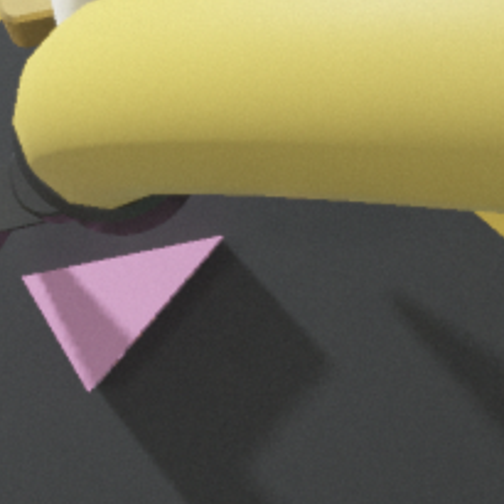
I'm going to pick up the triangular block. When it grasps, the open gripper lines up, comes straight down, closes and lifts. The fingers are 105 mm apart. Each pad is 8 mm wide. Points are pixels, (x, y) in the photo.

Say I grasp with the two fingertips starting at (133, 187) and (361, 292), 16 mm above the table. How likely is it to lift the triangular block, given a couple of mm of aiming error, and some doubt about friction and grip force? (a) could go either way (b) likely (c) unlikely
c
